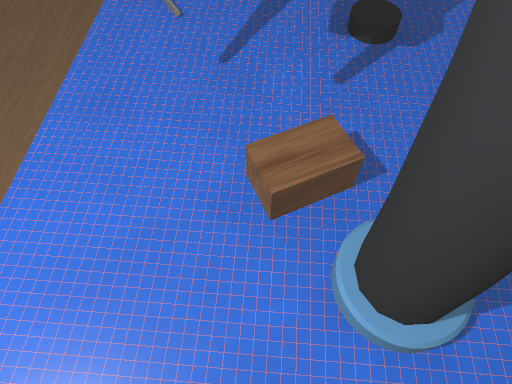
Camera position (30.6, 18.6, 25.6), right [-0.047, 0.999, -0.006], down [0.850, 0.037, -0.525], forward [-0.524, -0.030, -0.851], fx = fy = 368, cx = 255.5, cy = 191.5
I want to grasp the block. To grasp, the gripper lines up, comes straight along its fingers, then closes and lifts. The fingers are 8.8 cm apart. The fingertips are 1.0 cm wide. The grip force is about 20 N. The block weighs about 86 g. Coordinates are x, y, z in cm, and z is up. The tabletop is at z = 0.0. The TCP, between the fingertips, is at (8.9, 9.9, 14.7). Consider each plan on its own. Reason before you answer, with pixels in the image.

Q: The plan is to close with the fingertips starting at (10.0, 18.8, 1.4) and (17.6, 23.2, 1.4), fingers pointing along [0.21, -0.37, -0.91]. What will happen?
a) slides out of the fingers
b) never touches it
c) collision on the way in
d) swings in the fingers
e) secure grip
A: Open fingertips: (271, 135) and (327, 216)
Their height above the table: 1.4 cm
Way in: clear.
The fingers overlap it by 3.1 cm from their tips.
Width at the pads: 4.7 cm
Once gripped, the pads press on it head-on.
Weight: about 86 g
Center of mass: (301, 167)
The pads can hold that.
Answer: e

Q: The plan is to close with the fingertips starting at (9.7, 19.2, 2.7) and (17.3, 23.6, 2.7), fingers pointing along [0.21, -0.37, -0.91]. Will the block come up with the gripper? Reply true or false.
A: Open fingertips: (277, 123) and (337, 205)
Their height above the table: 2.7 cm
Way in: clear.
The fingers overlap it by 1.7 cm from their tips.
Width at the pads: 4.7 cm
Once gripped, the pads press on it head-on.
Weight: about 86 g
Center of mass: (301, 167)
The pads can hold that.
Answer: true

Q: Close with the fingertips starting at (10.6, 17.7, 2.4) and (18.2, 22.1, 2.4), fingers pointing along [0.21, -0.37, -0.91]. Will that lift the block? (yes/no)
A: Open fingertips: (258, 133) and (315, 217)
Their height above the table: 2.4 cm
Way in: clear.
The fingers overlap it by 2.1 cm from their tips.
Width at the pads: 4.6 cm
Once gripped, the pads press on it head-on.
Weight: about 86 g
Center of mass: (301, 167)
The pads can hold that.
Answer: yes

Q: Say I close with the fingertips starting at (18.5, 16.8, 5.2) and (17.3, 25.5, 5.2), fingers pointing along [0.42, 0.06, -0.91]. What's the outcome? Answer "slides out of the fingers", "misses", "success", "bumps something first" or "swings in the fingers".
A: Open fingertips: (238, 197) and (372, 187)
Their height above the table: 5.2 cm
Way in: clear.
Between the pads: nothing. They close 2.1 cm to the side of it.
Answer: misses

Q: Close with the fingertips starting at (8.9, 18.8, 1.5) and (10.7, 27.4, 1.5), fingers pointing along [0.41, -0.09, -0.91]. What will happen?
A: Open fingertips: (271, 125) and (374, 145)
Their height above the table: 1.5 cm
Way in: clear.
The fingers overlap it by 1.1 cm from their tips.
They meet a corner or a slope.
That's too steep for friction to hold.
Answer: It slips out as the fingers close.
